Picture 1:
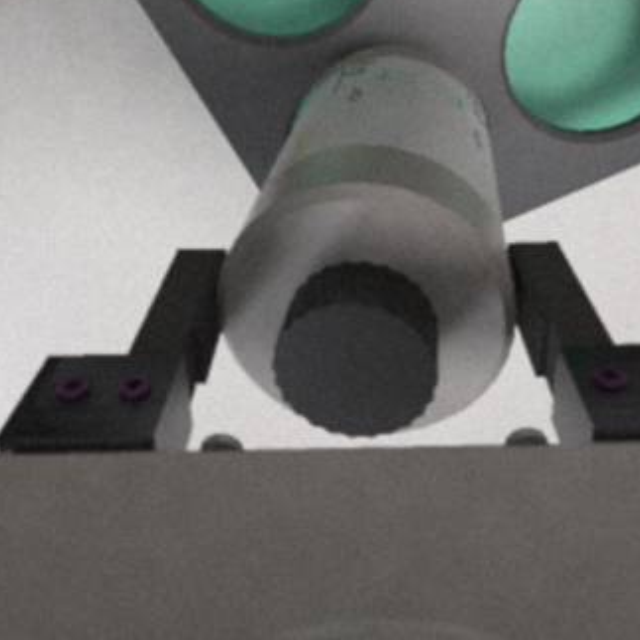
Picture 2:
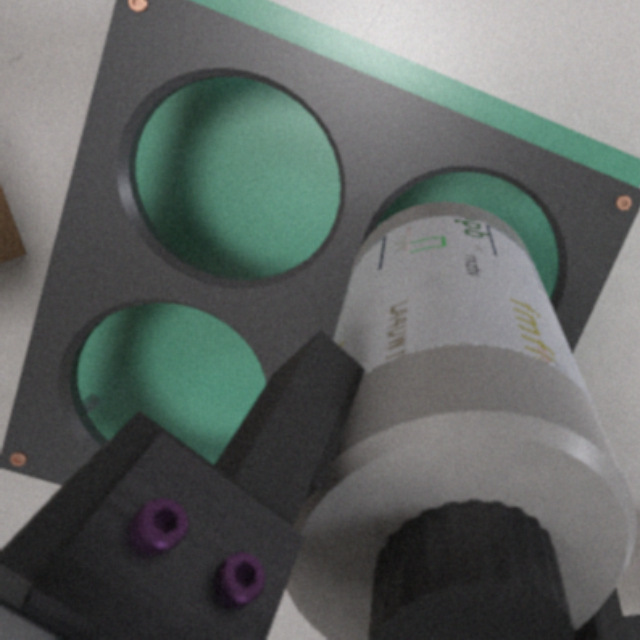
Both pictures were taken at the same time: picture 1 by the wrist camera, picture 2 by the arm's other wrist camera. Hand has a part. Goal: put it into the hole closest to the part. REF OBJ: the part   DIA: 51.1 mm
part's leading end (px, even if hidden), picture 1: (394, 132)
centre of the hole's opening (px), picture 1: (387, 147)
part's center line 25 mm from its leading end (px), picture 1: (388, 169)
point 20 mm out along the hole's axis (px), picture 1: (394, 180)
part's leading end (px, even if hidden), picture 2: (444, 285)
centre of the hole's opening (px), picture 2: (464, 270)
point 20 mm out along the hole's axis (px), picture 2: (465, 291)
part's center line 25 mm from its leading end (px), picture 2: (447, 331)
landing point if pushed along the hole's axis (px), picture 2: (444, 281)
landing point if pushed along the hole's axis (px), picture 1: (393, 126)
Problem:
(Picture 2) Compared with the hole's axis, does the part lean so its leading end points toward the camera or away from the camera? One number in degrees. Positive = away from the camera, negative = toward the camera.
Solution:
-9
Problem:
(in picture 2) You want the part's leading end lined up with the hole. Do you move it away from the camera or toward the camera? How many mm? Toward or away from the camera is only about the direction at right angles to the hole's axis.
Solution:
toward, 4 mm
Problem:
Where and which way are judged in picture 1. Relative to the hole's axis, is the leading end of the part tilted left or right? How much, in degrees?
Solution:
right, 8°
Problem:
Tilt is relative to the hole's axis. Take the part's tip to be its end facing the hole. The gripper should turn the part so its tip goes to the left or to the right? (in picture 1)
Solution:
So the tip goes to the left.
